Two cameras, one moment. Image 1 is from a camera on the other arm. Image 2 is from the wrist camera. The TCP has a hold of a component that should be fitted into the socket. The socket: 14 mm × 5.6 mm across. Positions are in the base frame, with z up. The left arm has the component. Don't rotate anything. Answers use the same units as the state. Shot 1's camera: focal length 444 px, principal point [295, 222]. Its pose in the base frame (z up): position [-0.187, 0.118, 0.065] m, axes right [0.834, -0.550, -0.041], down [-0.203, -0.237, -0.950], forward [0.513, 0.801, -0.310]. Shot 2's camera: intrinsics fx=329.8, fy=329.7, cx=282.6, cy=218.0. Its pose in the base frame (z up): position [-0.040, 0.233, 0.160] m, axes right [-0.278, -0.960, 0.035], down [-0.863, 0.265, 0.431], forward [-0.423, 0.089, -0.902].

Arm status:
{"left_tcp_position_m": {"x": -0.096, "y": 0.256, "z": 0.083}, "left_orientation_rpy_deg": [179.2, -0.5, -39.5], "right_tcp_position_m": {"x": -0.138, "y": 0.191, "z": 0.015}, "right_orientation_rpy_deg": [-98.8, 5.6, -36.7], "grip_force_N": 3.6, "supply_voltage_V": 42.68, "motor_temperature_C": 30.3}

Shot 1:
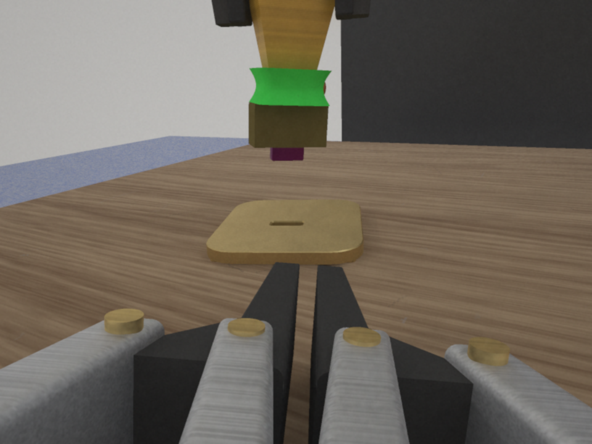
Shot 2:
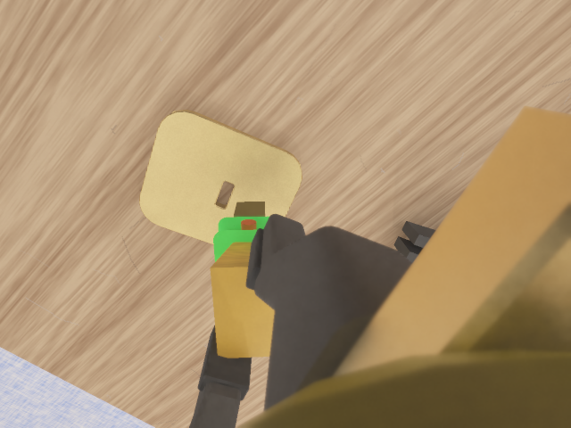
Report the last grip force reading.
3.6 N
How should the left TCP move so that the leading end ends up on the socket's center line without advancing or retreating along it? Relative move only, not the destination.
{"x": 0.007, "y": 0.014, "z": 0.000}
